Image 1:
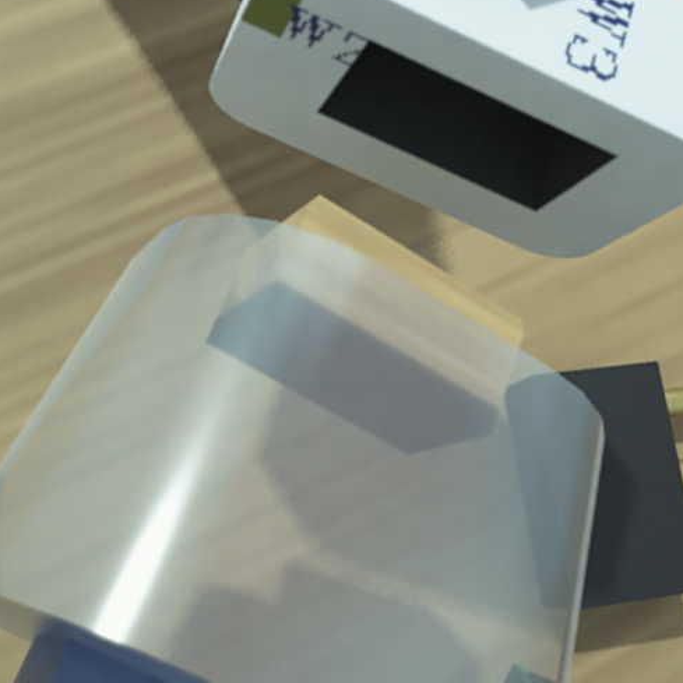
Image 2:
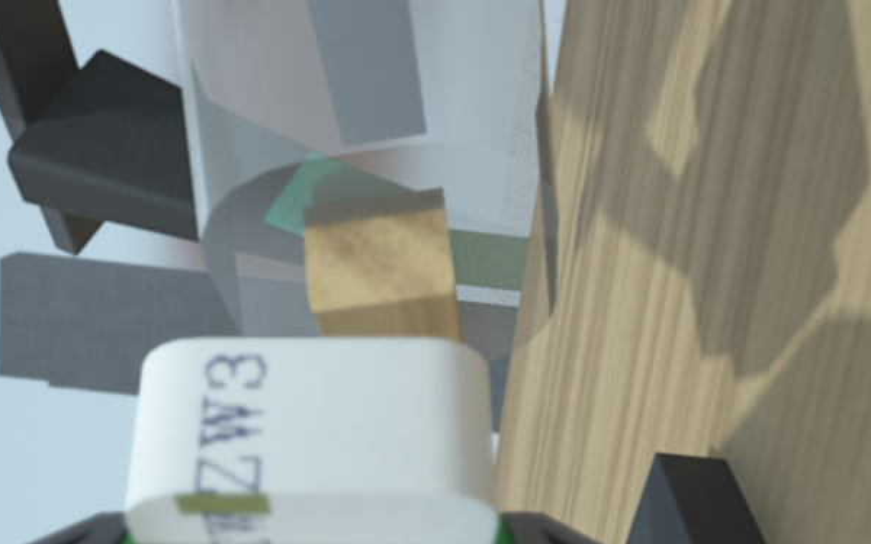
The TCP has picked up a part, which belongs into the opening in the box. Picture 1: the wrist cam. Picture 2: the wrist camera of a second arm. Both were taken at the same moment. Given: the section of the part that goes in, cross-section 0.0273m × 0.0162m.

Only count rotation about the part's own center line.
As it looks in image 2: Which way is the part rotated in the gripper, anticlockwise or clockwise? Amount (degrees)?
8° anticlockwise
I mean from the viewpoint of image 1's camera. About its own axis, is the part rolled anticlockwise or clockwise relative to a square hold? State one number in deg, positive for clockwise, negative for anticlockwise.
8
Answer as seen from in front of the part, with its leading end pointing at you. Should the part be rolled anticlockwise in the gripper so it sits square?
No
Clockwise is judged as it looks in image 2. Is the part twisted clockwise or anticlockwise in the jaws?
Anticlockwise
